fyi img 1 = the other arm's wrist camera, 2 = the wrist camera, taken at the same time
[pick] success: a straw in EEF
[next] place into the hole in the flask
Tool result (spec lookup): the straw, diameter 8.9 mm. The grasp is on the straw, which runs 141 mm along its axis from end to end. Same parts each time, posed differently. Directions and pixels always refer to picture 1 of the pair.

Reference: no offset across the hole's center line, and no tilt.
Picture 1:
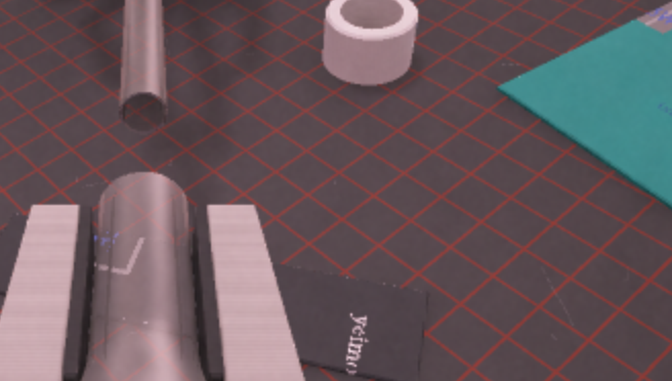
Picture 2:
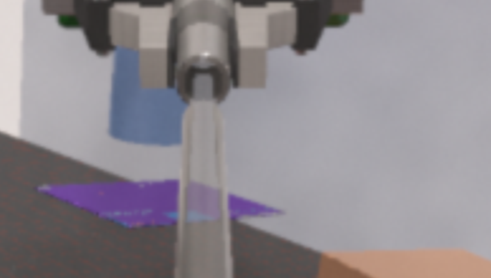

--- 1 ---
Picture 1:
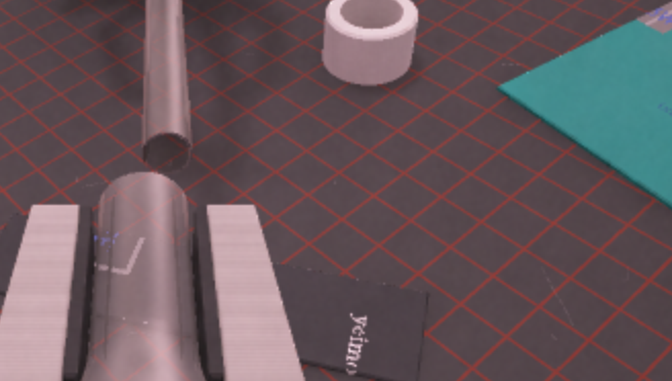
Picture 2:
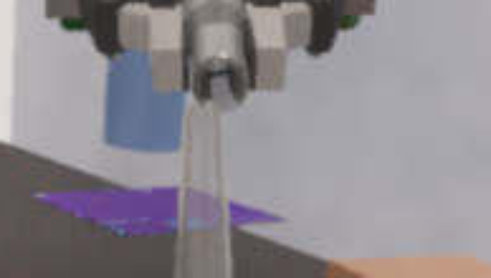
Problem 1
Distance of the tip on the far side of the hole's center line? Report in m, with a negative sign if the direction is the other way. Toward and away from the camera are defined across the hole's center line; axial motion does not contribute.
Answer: 0.0025

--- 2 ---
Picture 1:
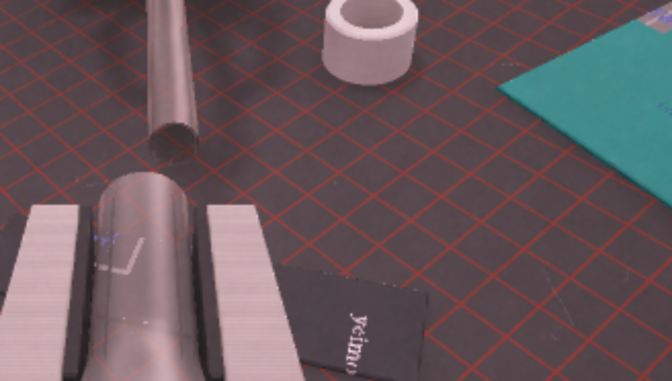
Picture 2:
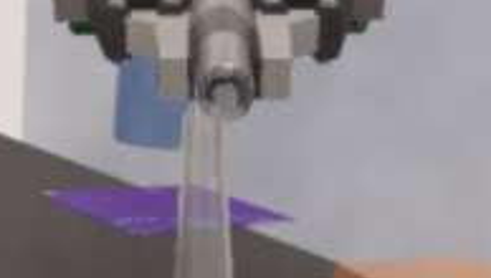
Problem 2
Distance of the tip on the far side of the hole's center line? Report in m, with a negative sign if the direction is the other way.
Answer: 0.0004

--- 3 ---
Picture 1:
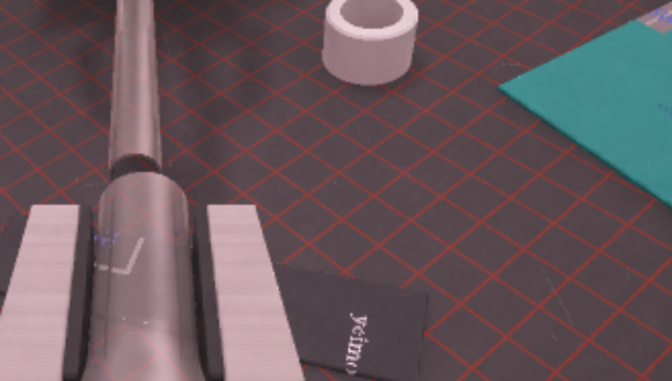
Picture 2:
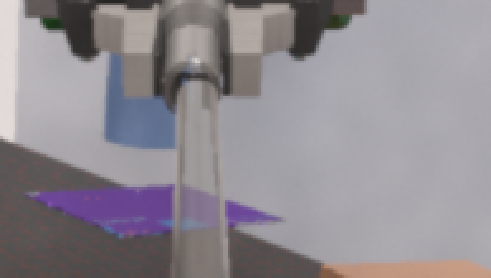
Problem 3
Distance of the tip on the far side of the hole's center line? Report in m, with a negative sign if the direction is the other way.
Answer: -0.0004

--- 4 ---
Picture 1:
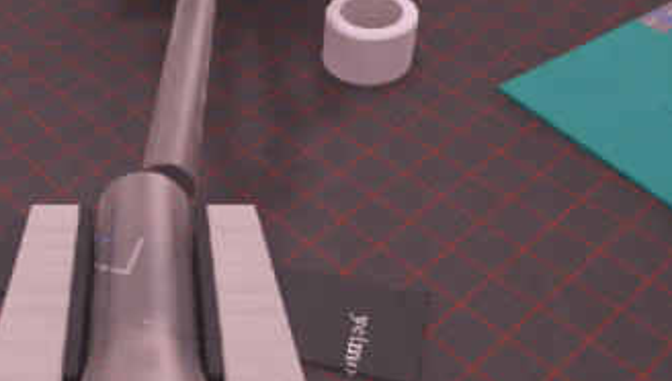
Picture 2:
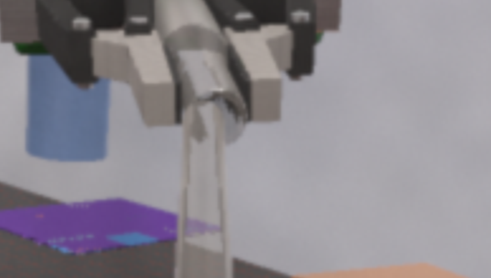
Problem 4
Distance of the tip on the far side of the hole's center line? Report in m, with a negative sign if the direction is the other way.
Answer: -0.0010
